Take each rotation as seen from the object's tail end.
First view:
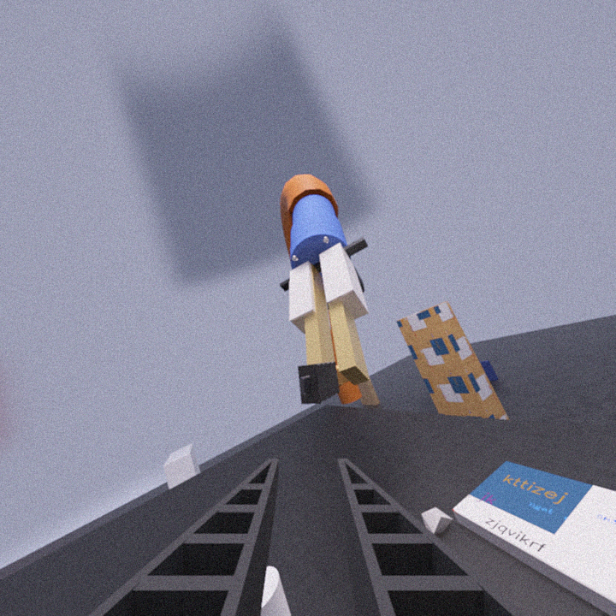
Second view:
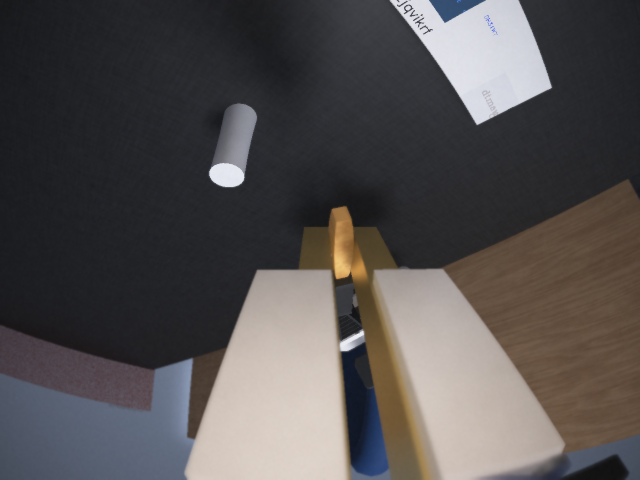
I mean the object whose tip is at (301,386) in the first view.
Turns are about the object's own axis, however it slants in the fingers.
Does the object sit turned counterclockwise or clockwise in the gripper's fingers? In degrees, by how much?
Counterclockwise, 13°
